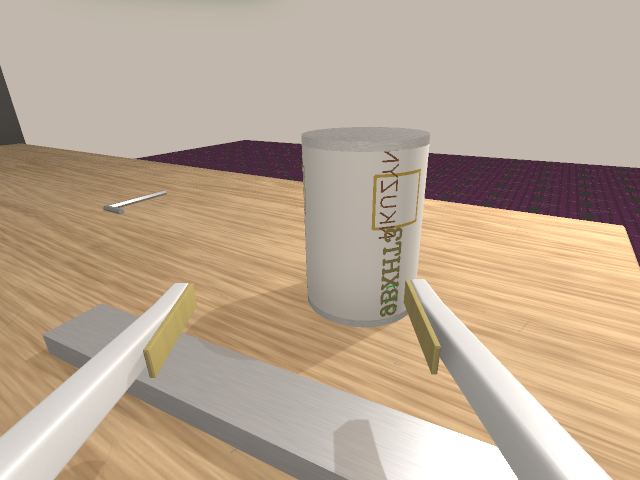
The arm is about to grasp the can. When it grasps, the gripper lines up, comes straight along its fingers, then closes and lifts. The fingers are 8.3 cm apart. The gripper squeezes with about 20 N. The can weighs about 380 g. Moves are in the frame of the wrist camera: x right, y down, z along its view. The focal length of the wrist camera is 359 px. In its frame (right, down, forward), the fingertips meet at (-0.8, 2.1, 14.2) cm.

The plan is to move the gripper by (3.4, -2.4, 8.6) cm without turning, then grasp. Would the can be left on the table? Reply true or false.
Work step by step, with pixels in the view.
Open fingertips: (295, 236) and (425, 234)
Their height above the table: 4.8 cm
Way in: clear.
The fingers overlap it by 3.1 cm from their tips.
Width at the pads: 7.2 cm
Once gripped, the pads press on it about 10° from head-on.
Weight: about 380 g
Center of mass: (362, 221)
The pads can hold that.
Answer: false

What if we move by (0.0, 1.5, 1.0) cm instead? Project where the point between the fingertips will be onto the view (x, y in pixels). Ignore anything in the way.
(300, 323)

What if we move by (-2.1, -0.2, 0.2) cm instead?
(247, 286)
